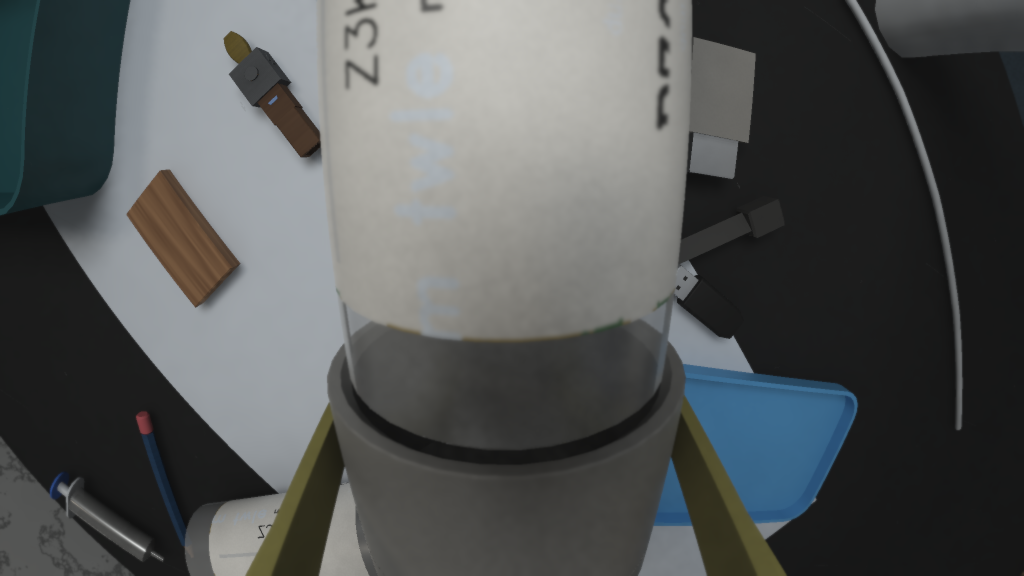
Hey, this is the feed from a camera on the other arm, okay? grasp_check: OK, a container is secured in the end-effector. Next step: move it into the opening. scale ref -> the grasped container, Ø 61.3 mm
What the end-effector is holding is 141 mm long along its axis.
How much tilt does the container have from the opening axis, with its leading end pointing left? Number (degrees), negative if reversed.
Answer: 0
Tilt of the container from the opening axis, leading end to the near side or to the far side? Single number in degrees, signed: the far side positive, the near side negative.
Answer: 0
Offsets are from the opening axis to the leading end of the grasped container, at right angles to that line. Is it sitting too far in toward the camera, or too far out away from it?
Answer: Too far in toward the camera
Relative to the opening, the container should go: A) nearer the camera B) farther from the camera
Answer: B
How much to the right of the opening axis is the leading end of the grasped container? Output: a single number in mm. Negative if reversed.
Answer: 0.1
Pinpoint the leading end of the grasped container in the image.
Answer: (506, 356)
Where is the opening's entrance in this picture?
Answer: (505, 354)
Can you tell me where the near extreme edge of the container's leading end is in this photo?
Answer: (507, 450)
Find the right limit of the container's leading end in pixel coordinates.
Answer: (646, 353)
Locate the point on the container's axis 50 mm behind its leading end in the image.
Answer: (504, 92)
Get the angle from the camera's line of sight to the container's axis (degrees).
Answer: 61°
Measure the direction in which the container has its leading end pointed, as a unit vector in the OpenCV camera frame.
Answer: [0.00, 0.93, 0.37]
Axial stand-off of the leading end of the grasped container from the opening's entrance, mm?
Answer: 2.4 mm
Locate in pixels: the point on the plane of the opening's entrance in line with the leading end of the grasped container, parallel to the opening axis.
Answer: (506, 366)
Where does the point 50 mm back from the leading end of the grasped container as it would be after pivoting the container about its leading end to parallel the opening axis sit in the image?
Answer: (504, 92)
